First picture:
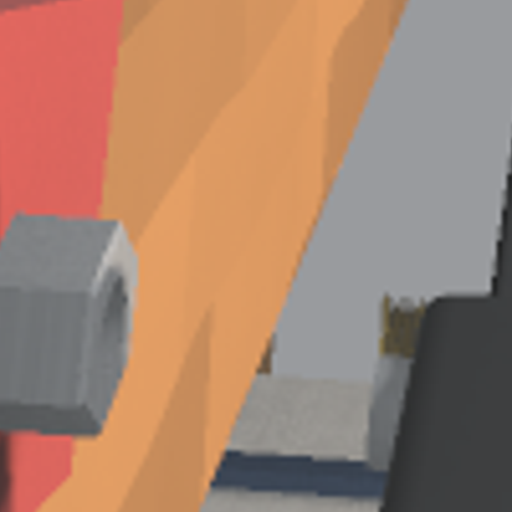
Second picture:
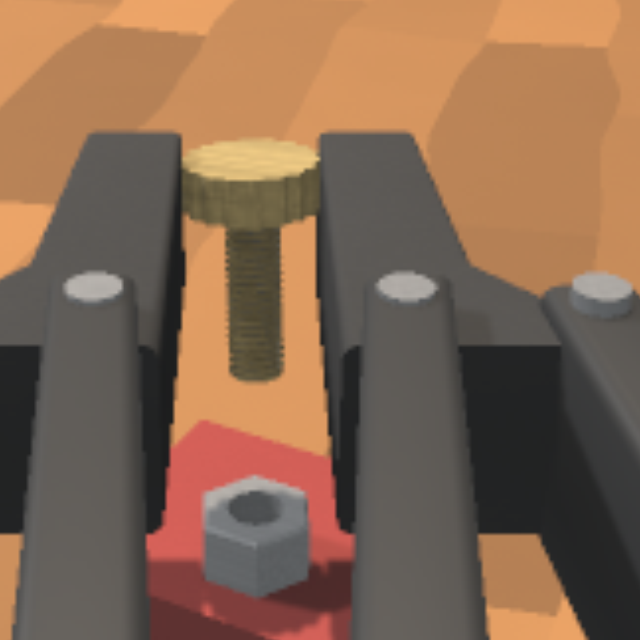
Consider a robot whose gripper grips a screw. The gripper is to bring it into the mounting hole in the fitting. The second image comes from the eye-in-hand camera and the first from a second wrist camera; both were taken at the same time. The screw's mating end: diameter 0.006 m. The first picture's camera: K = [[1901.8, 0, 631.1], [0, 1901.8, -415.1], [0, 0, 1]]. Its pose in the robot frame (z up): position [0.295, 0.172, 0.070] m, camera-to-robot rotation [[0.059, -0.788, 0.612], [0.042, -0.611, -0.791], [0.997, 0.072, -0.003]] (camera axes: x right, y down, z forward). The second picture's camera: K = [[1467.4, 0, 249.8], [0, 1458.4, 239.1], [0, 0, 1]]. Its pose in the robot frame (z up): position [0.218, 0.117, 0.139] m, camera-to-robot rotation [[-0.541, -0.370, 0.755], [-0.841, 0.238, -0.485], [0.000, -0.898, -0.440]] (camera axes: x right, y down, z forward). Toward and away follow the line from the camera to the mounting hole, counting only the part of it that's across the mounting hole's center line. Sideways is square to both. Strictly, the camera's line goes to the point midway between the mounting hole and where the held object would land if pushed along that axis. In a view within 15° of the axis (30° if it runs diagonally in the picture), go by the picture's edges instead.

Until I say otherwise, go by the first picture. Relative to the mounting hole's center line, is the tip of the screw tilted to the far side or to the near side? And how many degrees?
3° to the near side
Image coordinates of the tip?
[381, 341]
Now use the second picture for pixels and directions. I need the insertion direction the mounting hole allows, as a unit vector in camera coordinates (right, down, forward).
[0.00, 0.90, 0.44]
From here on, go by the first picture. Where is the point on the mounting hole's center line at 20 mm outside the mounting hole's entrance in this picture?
[419, 351]
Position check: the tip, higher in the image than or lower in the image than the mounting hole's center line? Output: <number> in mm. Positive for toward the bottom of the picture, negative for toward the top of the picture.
-0.4
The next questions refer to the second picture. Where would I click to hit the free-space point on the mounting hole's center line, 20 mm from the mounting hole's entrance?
[256, 354]
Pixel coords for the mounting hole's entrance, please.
[256, 507]
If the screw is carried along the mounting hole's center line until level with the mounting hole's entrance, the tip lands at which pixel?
[256, 504]
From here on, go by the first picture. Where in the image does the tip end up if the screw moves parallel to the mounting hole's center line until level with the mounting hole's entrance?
[116, 322]
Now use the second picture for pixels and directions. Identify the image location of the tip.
[256, 372]
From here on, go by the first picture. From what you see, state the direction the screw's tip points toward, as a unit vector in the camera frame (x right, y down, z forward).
[-1.00, -0.01, -0.08]
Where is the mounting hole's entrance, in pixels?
[113, 328]
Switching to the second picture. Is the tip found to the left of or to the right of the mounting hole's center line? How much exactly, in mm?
0.1 mm right
